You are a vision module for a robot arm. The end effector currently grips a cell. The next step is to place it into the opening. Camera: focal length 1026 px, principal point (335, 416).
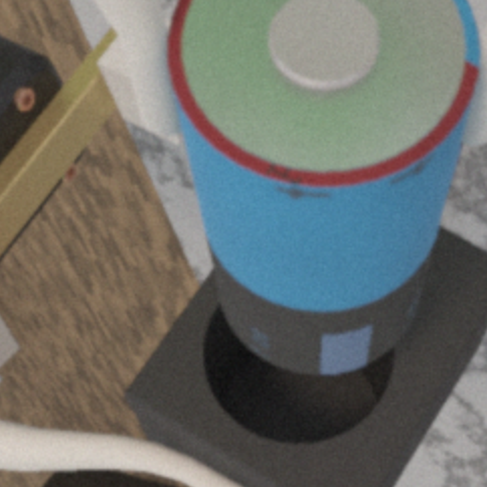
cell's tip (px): (319, 278)
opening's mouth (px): (298, 351)
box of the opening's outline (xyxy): [203, 264, 393, 443]
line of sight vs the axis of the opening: 20 deg
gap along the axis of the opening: 22.3 mm
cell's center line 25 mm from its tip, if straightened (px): (322, 204)

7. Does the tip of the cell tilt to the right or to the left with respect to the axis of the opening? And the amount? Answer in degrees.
0 deg

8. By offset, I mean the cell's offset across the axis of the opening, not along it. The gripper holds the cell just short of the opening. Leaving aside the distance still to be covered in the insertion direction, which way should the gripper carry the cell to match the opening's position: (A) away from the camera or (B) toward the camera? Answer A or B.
B

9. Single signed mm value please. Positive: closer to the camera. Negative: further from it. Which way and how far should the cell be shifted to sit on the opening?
4.4

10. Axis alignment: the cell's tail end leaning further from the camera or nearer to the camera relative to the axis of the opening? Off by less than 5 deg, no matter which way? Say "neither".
neither
